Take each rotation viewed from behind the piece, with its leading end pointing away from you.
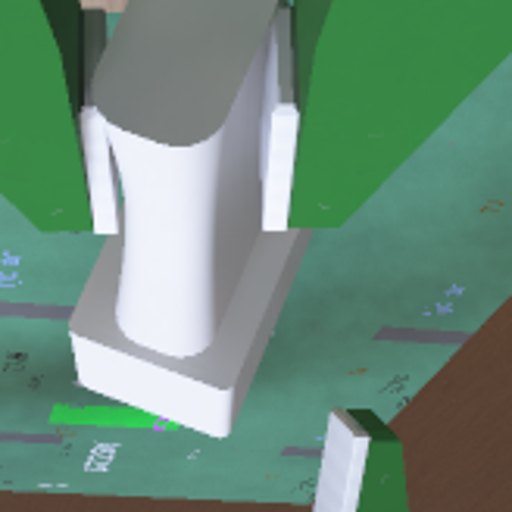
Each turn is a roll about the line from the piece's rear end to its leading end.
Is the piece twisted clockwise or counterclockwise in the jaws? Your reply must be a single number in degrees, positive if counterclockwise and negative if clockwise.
-23
